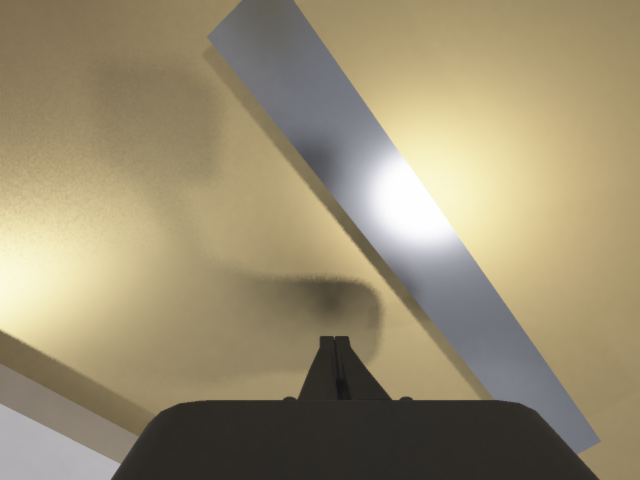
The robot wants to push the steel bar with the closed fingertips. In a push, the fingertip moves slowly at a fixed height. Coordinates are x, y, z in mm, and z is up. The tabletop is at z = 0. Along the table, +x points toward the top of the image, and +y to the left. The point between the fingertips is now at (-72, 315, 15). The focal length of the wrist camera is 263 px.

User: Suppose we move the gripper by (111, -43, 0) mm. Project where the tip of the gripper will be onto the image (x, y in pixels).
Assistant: (442, 110)

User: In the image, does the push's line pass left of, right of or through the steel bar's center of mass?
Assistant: Left of it

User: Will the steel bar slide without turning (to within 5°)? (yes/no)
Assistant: no

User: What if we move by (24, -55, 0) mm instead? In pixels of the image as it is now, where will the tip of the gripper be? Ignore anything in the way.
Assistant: (446, 302)
